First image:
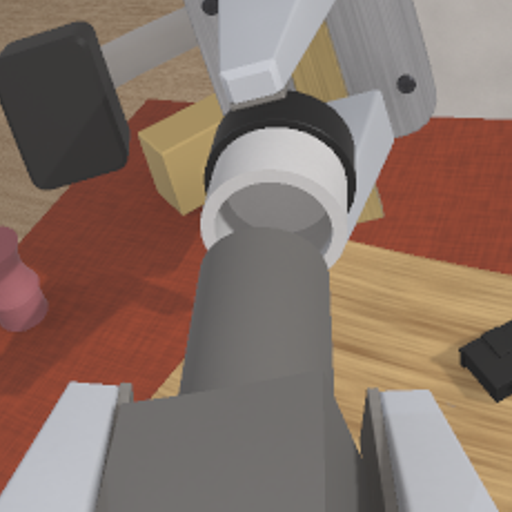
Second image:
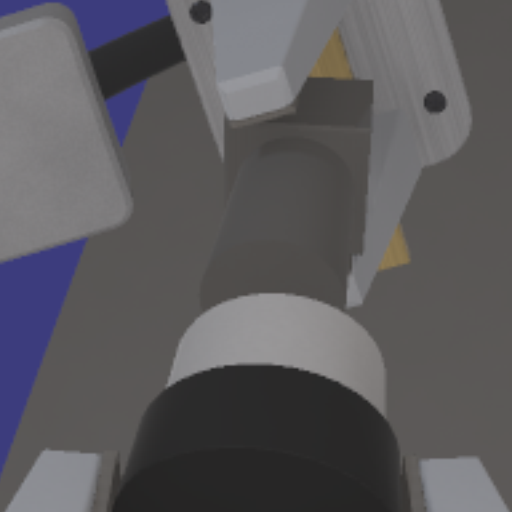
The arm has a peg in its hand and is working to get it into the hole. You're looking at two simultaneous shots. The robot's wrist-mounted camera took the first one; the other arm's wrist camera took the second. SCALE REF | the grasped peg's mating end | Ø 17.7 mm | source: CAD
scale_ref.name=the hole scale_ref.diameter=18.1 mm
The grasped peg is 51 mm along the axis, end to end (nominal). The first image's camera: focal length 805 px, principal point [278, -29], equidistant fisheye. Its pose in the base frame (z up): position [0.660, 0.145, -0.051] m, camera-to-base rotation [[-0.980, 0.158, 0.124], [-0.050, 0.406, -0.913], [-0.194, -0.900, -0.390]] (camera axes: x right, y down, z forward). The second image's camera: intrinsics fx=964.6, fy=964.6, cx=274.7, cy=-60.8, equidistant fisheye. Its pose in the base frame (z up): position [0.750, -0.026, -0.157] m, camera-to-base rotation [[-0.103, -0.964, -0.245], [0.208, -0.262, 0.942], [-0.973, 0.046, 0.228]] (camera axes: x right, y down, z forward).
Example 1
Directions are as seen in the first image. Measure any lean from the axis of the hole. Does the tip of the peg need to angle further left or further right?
Further right

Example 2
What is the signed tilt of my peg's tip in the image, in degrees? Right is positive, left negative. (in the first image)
-2.7°

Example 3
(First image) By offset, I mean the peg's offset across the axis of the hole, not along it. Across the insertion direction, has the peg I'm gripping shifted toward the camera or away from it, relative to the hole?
It has shifted toward the camera.

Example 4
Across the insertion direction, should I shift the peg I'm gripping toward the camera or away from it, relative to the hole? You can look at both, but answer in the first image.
I should shift it away from the camera.
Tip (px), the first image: [264, 278]
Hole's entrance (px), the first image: [273, 231]
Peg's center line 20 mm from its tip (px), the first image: [257, 383]
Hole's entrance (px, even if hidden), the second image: [279, 376]
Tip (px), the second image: [271, 302]
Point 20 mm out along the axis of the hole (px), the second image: [294, 273]
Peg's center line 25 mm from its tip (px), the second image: [291, 206]
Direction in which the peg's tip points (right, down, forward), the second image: [-0.11, 0.21, -0.97]
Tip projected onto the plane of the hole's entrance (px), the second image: [258, 379]
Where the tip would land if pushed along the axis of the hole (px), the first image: [272, 219]
